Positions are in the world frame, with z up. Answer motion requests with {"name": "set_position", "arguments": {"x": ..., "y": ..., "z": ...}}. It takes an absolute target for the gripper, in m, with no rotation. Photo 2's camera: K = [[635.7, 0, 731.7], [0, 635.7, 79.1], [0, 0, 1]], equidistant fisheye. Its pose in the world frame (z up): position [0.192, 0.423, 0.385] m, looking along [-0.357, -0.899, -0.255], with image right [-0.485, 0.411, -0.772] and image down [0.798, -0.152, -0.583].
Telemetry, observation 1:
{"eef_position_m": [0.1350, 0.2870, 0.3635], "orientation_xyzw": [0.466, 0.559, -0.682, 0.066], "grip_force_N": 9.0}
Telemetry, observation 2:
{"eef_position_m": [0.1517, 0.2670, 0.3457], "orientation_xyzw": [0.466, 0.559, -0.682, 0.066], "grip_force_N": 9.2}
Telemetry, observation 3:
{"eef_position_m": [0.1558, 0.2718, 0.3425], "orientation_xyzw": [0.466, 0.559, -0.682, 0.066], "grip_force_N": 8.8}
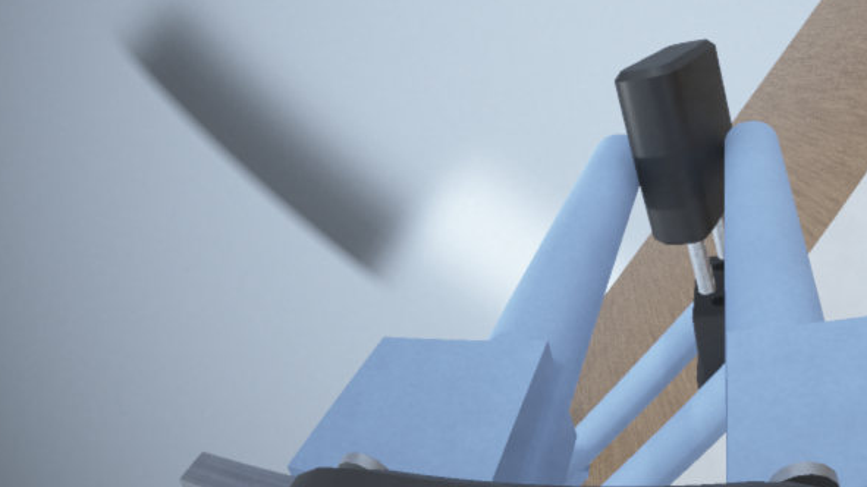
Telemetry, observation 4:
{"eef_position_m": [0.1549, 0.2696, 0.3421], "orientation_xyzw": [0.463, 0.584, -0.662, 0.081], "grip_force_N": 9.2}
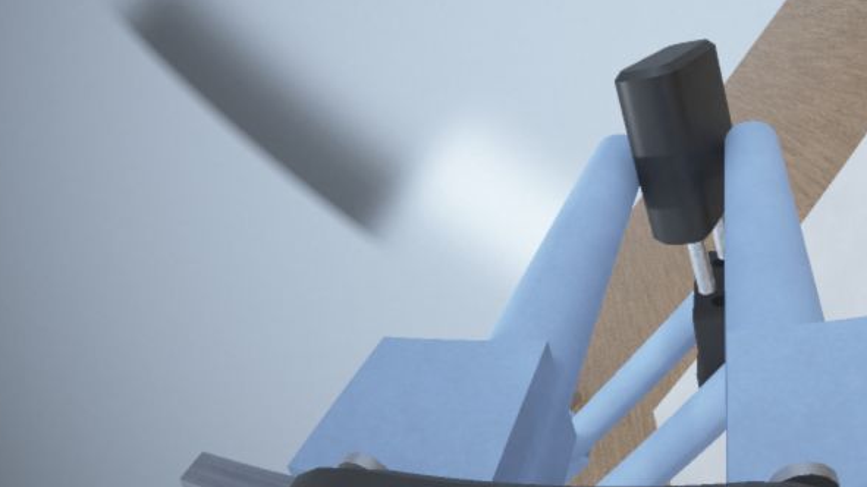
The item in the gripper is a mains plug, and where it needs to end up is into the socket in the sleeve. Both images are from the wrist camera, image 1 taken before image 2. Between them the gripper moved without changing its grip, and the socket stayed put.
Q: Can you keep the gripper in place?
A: {"name": "set_position", "arguments": {"x": 0.1549, "y": 0.2696, "z": 0.3421}}
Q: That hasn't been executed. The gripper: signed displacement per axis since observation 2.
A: [0.0032, 0.0026, -0.0036]
